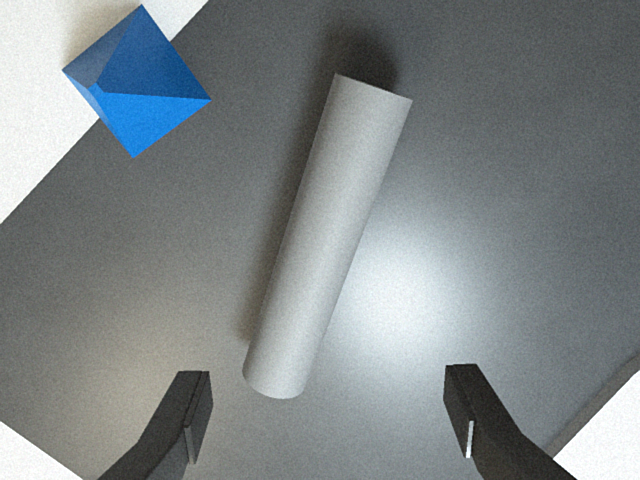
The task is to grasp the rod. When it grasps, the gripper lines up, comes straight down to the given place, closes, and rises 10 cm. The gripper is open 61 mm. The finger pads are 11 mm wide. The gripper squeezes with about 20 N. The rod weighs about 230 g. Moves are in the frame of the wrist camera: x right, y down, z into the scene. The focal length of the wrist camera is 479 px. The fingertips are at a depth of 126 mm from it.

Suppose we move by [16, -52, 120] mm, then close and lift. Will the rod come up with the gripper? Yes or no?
No
